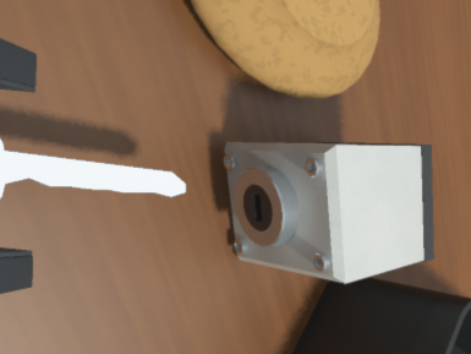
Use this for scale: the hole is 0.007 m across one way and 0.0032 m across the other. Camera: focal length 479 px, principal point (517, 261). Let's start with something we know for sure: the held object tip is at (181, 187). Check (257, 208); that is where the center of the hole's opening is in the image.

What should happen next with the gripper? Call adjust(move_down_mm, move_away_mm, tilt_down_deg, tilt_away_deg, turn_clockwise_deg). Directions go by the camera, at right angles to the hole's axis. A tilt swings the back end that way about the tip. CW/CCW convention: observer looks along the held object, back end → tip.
adjust(6.5, 0.0, 10, 5, 0)
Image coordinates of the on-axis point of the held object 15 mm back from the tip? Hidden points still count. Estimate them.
(104, 179)
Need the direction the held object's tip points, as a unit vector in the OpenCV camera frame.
[0.42, -0.03, 0.91]
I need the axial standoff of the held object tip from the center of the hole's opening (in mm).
17
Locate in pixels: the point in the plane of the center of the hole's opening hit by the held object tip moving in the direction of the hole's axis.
(253, 183)
